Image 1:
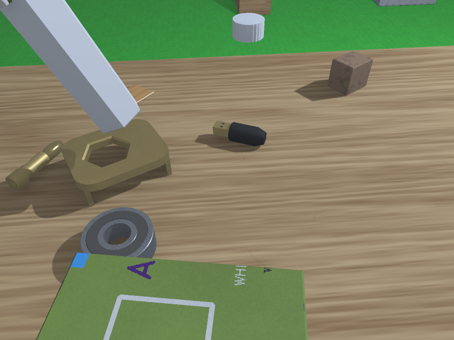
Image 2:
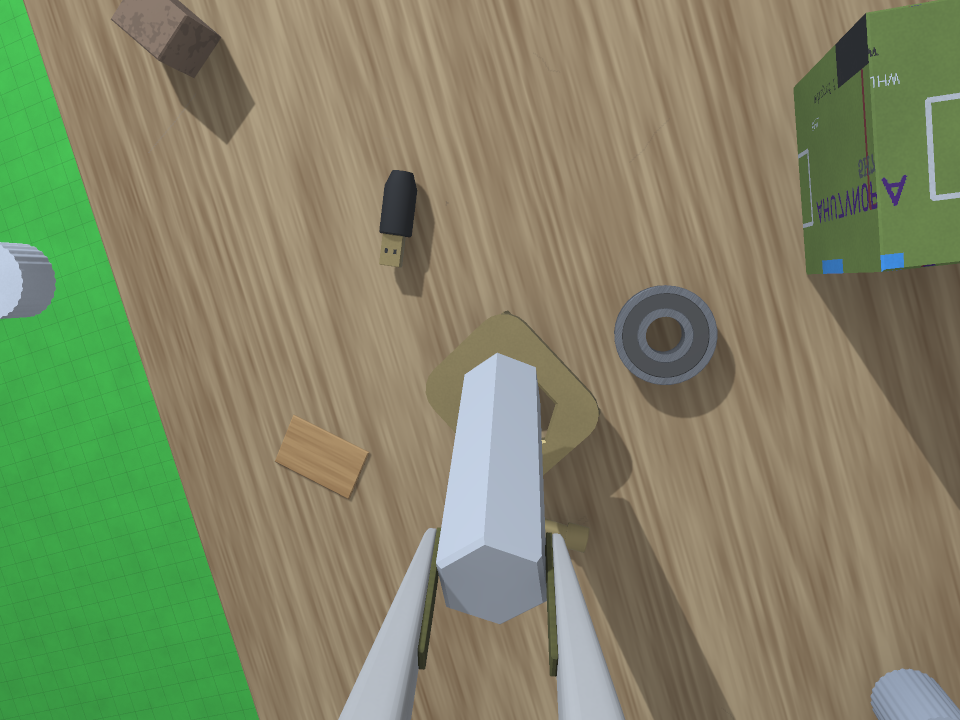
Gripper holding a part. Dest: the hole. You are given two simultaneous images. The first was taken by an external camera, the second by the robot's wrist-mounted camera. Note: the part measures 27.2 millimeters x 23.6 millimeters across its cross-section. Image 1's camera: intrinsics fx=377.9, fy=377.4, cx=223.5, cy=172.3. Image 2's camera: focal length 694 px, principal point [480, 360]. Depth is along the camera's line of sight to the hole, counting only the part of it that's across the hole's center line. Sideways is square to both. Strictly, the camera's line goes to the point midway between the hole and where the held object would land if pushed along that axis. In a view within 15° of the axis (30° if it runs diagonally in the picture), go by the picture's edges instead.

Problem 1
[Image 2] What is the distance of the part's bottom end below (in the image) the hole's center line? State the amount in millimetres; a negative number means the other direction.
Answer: -13.1

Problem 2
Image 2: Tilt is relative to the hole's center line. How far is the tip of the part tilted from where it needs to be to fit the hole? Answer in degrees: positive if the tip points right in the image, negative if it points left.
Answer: -6°

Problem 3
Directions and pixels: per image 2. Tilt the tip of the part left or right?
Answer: Right

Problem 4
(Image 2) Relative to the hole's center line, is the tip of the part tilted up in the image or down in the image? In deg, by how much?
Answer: 22 degrees up

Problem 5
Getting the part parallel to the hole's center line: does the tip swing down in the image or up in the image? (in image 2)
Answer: down

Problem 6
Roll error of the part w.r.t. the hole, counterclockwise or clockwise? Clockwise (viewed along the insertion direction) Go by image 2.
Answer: counterclockwise

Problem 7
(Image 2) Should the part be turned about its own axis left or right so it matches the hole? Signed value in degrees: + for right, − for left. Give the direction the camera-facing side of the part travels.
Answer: 22

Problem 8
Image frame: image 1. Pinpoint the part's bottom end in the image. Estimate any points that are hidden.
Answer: [120, 117]

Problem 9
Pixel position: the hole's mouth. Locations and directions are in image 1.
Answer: [106, 150]

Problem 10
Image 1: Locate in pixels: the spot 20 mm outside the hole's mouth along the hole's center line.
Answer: [98, 123]

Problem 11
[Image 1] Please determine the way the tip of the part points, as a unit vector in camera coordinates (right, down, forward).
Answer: [0.40, 0.65, 0.64]

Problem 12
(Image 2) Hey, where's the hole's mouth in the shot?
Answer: [518, 412]

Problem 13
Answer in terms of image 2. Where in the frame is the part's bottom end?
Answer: [502, 386]

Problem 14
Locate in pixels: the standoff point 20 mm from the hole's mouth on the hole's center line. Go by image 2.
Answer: [511, 423]

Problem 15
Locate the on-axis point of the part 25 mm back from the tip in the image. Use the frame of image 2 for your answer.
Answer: [500, 428]

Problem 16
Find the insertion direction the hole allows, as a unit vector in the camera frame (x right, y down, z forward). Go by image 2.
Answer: [0.18, -0.11, 0.98]

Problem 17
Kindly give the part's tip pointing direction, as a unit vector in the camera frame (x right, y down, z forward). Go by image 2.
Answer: [0.06, -0.47, 0.88]

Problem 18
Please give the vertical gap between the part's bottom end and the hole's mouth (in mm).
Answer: 23.9

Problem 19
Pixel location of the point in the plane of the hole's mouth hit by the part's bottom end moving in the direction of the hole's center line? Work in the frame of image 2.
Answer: [512, 377]

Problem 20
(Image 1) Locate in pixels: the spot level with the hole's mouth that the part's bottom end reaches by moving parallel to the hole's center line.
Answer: [128, 151]
